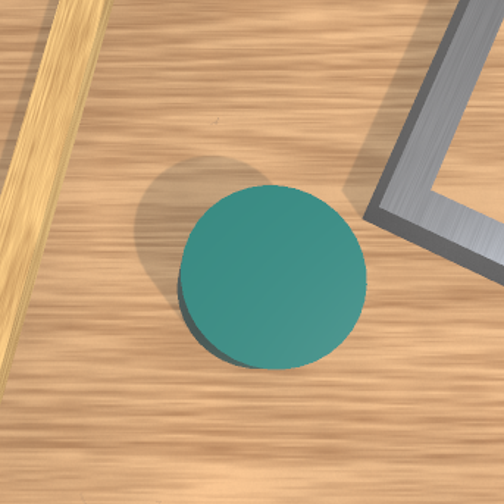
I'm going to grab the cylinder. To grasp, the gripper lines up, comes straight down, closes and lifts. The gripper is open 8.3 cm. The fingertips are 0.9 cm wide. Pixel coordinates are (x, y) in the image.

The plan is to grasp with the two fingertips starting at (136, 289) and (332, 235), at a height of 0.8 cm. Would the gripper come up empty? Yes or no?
No
